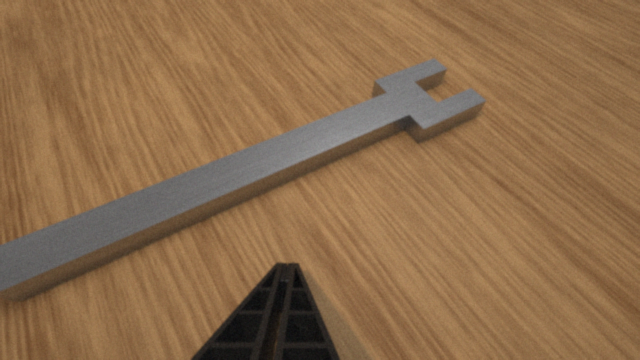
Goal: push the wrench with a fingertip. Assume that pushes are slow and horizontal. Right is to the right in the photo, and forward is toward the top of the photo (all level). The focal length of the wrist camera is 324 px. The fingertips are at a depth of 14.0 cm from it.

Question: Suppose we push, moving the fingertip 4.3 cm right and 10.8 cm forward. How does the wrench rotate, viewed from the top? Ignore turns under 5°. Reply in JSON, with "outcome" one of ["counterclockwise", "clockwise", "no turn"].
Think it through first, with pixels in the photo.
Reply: The push goes from [287, 277] to [366, 106].
In the photo, it goes mostly up.
The center of mass is at [297, 152].
The push's line passes right of the center of mass.
Pushing up, right of the center of mass, turns it counterclockwise.
Answer: {"outcome": "counterclockwise"}
